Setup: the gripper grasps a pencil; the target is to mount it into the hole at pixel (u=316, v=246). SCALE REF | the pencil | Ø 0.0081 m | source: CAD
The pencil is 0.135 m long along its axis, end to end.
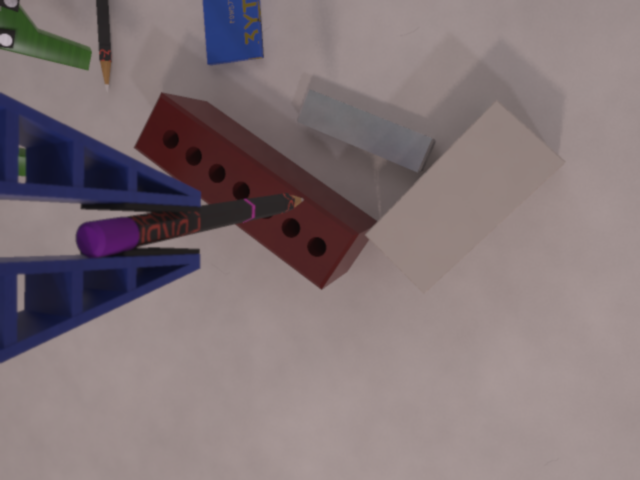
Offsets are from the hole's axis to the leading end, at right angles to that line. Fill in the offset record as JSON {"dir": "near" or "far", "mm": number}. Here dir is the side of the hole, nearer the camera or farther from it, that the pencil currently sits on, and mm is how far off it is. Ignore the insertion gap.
{"dir": "near", "mm": 9.8}
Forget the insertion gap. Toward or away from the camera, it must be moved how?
Away from the camera
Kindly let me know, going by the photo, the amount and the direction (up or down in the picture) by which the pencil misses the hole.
Up, 23.1 mm
